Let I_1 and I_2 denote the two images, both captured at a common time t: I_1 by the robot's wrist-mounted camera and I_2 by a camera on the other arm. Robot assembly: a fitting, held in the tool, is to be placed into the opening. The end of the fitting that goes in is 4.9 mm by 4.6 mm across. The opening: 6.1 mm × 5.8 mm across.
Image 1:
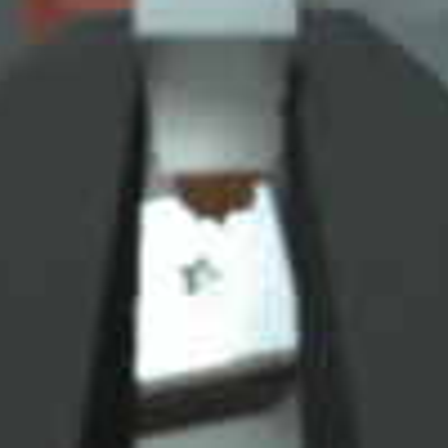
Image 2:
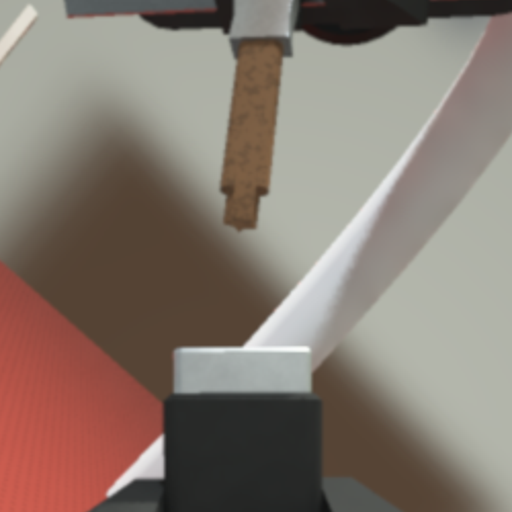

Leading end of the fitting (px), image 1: (216, 207)
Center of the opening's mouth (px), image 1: (201, 278)
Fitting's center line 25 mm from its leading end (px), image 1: (216, 148)
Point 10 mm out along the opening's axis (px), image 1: (209, 250)
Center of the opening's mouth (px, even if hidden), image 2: (242, 359)
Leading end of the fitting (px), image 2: (240, 224)
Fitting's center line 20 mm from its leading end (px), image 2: (256, 89)
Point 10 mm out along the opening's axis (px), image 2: (242, 289)
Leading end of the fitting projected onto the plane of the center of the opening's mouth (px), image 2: (241, 357)
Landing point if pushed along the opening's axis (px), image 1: (200, 264)

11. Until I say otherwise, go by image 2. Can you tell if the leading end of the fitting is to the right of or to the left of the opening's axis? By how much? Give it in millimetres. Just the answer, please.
0.2 mm left

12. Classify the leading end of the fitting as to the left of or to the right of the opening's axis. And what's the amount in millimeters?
0.2 mm left

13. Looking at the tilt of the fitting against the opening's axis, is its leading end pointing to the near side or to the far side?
Near side

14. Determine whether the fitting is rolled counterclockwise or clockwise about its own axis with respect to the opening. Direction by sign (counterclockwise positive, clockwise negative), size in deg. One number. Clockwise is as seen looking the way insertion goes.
-11.7

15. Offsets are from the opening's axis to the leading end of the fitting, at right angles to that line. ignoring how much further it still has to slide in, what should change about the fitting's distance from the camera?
make it farther

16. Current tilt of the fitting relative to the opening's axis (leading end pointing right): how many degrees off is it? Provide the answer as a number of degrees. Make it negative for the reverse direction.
-6.8

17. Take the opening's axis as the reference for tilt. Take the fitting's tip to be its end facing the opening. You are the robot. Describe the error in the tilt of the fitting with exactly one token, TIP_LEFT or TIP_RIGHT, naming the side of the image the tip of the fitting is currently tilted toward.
TIP_LEFT

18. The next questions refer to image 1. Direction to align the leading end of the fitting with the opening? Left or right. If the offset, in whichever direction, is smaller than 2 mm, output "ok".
ok

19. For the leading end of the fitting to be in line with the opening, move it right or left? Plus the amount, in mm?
0.5 mm right
